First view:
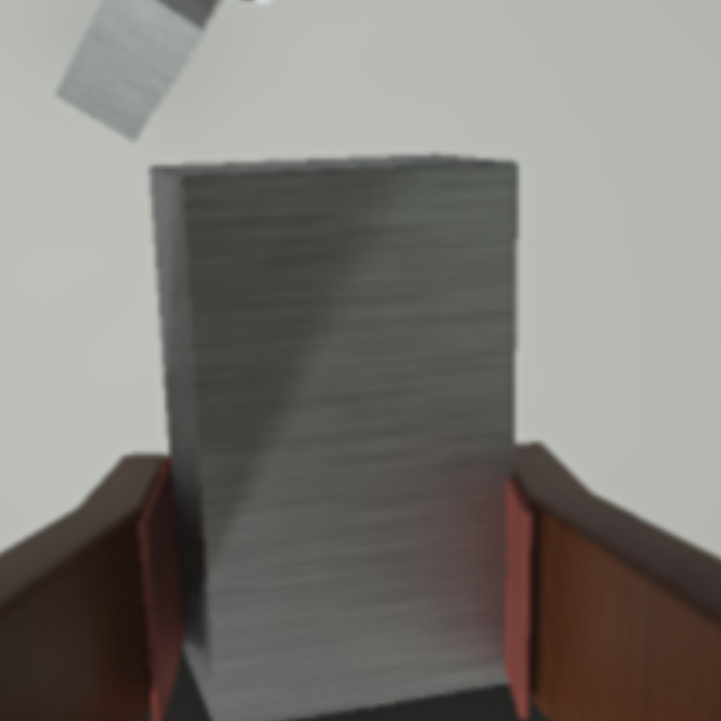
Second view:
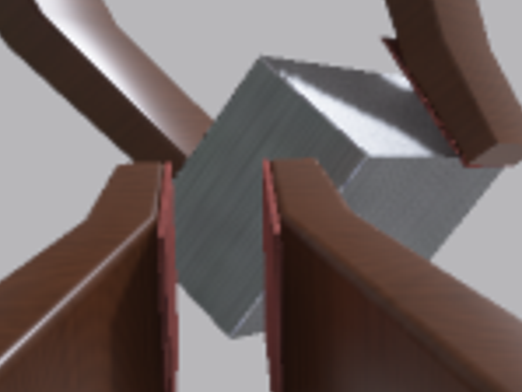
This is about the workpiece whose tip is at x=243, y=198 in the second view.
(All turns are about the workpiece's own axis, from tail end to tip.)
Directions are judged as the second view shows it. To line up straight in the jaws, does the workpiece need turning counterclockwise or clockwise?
clockwise
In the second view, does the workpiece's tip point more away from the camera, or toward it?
toward
